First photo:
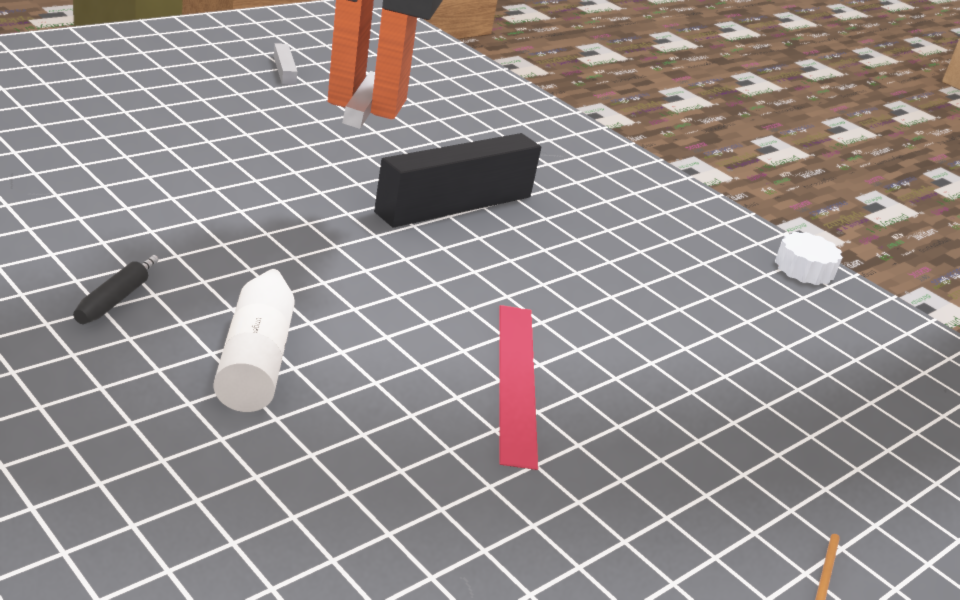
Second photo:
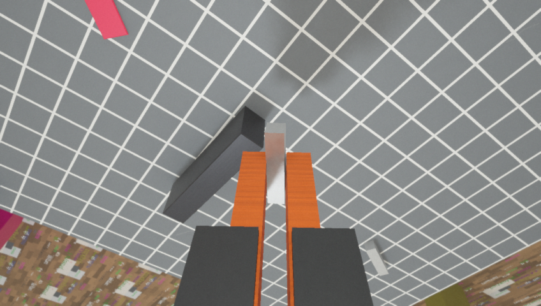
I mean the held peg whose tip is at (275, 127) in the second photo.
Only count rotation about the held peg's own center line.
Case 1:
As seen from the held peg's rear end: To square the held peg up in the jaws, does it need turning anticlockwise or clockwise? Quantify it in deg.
5° clockwise
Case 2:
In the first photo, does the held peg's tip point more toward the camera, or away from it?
toward
